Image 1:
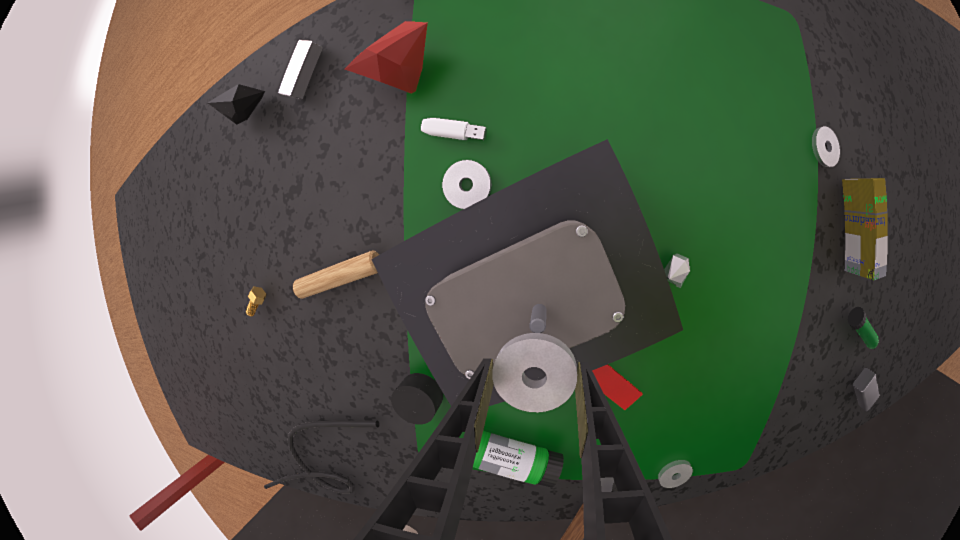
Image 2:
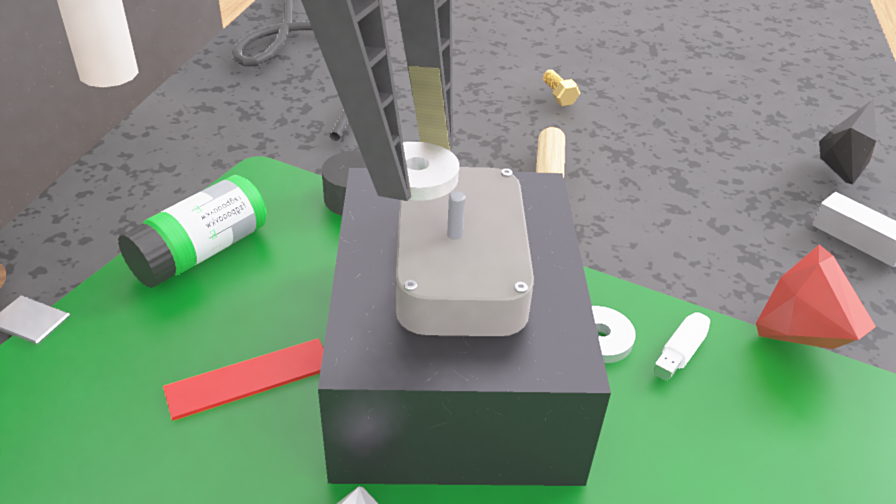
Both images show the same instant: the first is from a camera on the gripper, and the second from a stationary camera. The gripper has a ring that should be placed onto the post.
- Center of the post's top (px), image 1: (537, 326)
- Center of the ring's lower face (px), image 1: (535, 370)
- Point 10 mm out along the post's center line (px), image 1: (536, 337)
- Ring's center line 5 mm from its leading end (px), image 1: (534, 376)
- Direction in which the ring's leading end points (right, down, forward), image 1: [0.23, -0.18, 0.96]
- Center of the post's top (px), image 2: (457, 195)
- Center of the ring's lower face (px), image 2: (416, 177)
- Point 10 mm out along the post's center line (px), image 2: (458, 173)
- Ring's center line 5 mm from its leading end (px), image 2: (417, 166)
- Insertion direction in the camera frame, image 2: [-0.04, 0.76, 0.65]
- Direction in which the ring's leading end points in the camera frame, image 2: [-0.05, 0.78, 0.63]
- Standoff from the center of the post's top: 2.7 mm
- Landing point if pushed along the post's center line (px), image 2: (416, 182)
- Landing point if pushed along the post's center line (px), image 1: (536, 366)
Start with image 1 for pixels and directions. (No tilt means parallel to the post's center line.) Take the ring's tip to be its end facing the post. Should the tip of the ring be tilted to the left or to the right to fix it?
The tip should be tilted to the left.
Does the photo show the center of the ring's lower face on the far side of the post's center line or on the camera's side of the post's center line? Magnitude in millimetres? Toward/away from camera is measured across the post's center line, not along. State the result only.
Far side, 16.9 mm
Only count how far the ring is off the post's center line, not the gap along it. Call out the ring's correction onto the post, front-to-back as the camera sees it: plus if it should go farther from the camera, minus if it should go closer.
-16.9 mm
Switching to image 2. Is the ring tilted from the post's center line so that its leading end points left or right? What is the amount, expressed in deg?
Left, 0.9 degrees
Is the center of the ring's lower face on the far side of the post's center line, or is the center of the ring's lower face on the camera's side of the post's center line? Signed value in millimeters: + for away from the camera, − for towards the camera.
6.9
